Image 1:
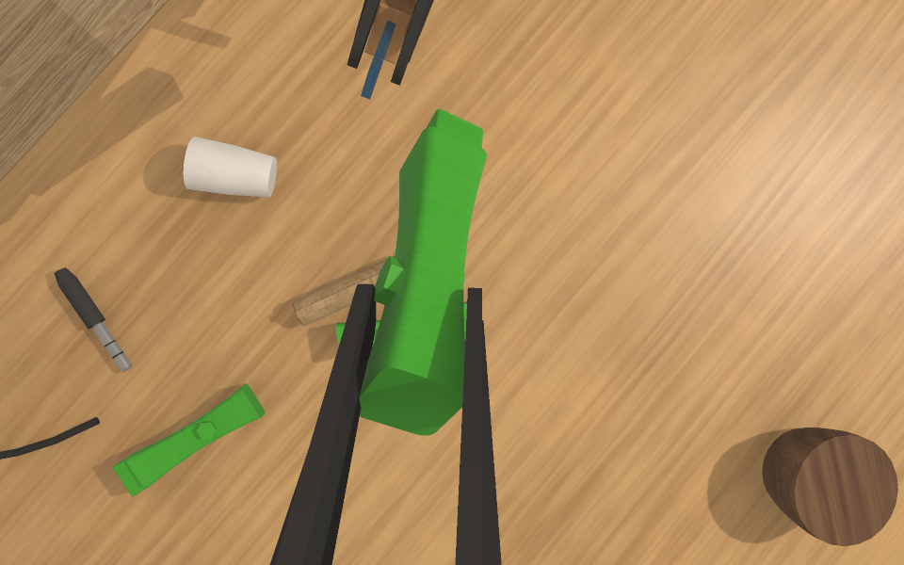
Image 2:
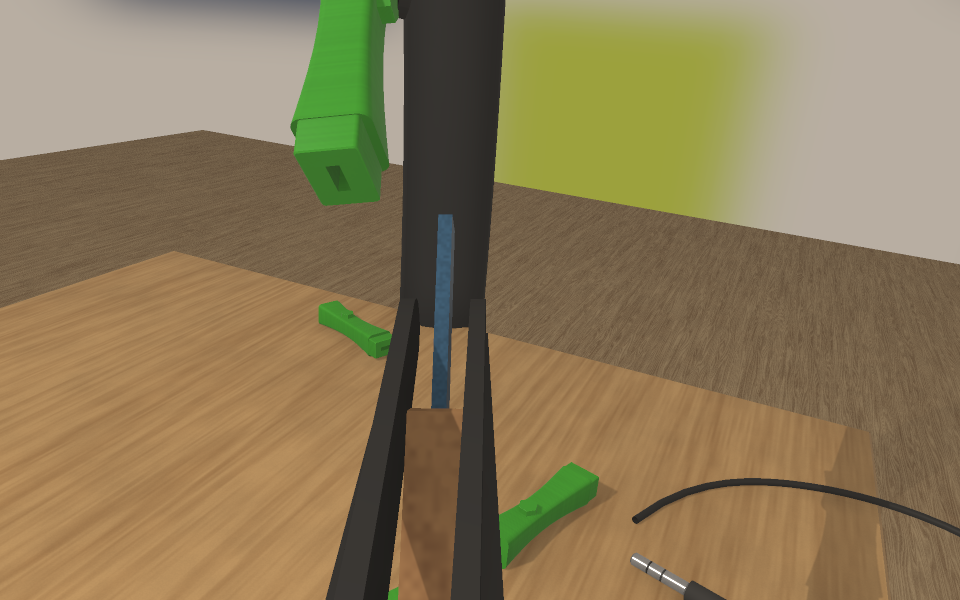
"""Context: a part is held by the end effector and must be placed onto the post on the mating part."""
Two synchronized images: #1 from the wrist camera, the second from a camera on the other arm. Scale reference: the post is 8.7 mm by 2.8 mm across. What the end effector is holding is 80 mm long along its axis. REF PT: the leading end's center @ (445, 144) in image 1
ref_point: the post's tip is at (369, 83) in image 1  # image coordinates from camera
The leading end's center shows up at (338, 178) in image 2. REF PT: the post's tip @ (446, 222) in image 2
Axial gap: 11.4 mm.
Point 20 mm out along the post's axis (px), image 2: (449, 135)

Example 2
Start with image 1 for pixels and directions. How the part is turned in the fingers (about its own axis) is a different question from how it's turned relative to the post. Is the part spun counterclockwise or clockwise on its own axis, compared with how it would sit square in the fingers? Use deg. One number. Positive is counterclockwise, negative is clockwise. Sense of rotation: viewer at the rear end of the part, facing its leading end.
-26
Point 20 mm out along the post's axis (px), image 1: (358, 115)

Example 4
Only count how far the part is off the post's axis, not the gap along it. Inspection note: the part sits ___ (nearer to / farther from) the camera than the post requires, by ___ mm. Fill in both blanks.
Farther from, 6 mm

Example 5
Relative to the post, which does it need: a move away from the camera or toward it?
toward

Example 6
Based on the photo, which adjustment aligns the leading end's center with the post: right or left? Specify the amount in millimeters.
Left, 23 mm
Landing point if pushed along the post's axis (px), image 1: (447, 125)
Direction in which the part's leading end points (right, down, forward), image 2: [0.01, 0.89, -0.45]

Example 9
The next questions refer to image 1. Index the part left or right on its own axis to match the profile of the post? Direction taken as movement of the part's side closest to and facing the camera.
Left

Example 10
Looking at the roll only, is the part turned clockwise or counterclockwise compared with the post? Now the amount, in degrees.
Clockwise, 6 degrees

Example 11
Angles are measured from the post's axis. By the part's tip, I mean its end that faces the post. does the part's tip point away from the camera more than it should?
no

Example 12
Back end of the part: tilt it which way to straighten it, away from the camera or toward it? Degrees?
Toward the camera, 10°
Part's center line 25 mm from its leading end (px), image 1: (436, 208)
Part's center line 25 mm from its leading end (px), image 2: (346, 89)
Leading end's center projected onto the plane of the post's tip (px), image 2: (334, 228)
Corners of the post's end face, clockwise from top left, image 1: (369, 67), (379, 70), (370, 99), (360, 96)
